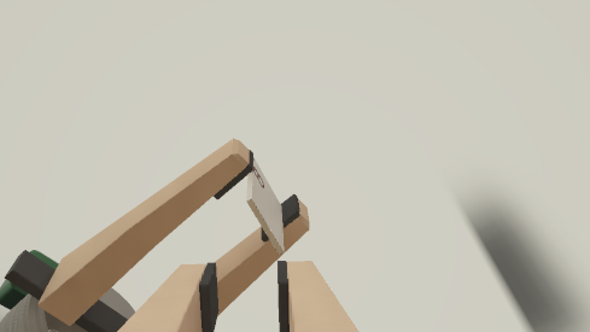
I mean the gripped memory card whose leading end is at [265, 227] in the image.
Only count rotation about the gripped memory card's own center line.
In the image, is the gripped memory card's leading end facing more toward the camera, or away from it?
toward
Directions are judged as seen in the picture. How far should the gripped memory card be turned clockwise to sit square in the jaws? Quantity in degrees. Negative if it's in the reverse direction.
-16
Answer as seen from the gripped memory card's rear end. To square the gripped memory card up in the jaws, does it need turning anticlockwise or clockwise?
clockwise
